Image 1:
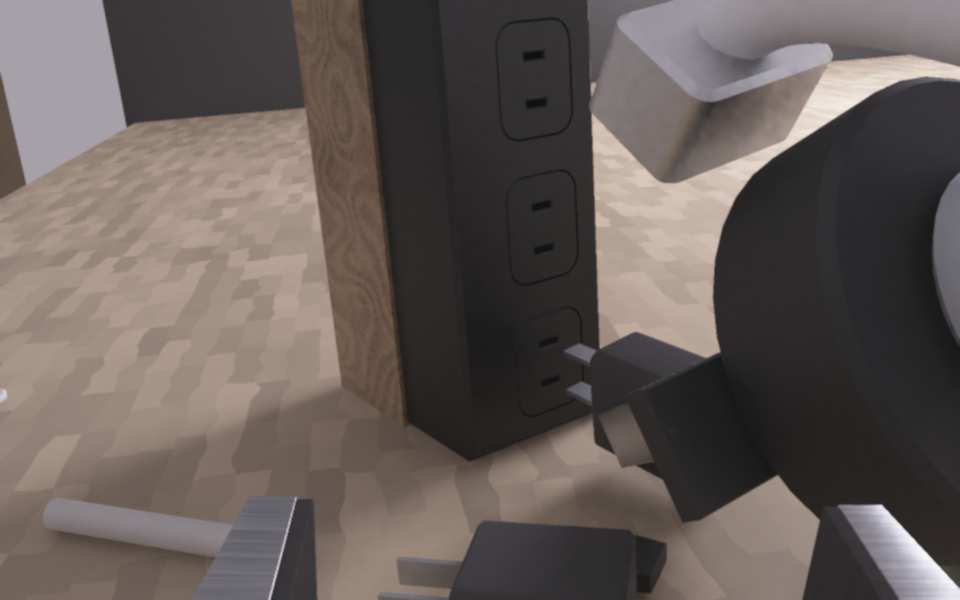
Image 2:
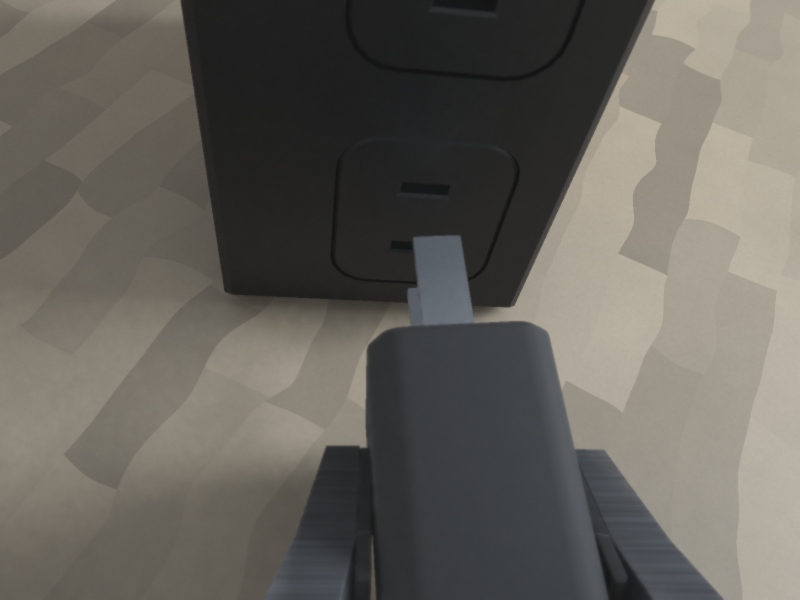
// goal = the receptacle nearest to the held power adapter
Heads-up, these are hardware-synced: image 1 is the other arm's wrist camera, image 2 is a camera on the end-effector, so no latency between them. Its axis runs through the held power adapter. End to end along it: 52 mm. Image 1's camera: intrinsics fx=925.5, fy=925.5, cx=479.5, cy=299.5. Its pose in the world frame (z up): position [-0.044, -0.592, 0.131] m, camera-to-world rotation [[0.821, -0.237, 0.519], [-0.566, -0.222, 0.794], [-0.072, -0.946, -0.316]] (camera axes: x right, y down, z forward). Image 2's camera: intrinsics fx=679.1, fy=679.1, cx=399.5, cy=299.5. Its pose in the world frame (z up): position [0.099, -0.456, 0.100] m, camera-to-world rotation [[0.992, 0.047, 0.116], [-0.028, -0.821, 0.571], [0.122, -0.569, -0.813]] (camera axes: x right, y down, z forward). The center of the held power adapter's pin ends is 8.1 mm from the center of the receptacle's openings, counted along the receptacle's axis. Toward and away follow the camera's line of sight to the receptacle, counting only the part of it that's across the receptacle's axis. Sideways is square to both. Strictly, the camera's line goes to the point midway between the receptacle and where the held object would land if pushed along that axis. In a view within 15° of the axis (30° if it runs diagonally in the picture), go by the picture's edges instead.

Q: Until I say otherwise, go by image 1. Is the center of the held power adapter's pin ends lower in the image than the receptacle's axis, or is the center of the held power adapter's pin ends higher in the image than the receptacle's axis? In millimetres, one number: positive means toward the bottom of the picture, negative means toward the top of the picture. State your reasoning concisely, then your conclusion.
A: Tip at (571, 368), receptacle at (550, 362)
Gap along the axis ≈ 8.1 mm
Pushed straight in, it lands at (554, 360)
Its miss has a component of 2.8 px toward the top of the picture
Scale that way ≈ 3.33 px/mm
Offset = 2.8 / 3.33 = 0.8 mm
=> -0.8
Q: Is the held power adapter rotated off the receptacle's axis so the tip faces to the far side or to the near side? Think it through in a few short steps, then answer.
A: Tip at (571, 368)
20 mm back along its center line: (621, 390)
If it were straight, that would be at (618, 388)
The difference has a component of 4.1 px to the far side
At about 2.48 px/mm, that's 4.1 / 2.48 = 1.7 mm
Its tail end leans asin(1.7 / 20) = 5° that way, so its tip points to the near side
=> near side
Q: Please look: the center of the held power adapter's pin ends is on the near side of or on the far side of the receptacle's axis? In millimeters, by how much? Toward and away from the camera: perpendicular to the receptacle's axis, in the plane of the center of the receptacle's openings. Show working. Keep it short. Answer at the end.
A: Image 1: tip at (571, 368), receptacle at (550, 362)
Image 2: tip at (431, 264), receptacle at (418, 220)
Let g be the gap along the axis, d the offset away from image 1's camera, and s the offset downward in image 1
s ≈ -0.8 mm
In image 1 it looks 6.5 mm out along the axis: 0.68 g + 0.73 d = 6.5
In image 2 it looks 1.5 mm across the axis (right is positive): 0.71 d - 0.7 s = 1.5
Solving: g = 8.1 mm, d = 1.3 mm
=> far side, 1.3 mm
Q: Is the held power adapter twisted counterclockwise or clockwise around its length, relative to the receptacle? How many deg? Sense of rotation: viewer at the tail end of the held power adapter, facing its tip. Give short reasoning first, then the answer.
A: Across its tip, its midline runs from (570, 346) to (573, 389)
Matched to the receptacle, that would run from (571, 346) to (571, 390)
So it's rolled about 4° counterclockwise
=> counterclockwise, 4°
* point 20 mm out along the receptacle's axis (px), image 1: (594, 381)
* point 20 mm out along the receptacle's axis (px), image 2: (425, 335)
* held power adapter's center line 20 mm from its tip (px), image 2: (448, 394)
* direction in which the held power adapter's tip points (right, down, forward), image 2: [-0.08, -0.85, 0.52]
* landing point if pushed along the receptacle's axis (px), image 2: (428, 221)
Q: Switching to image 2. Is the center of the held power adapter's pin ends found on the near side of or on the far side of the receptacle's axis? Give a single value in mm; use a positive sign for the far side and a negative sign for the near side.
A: +0.3
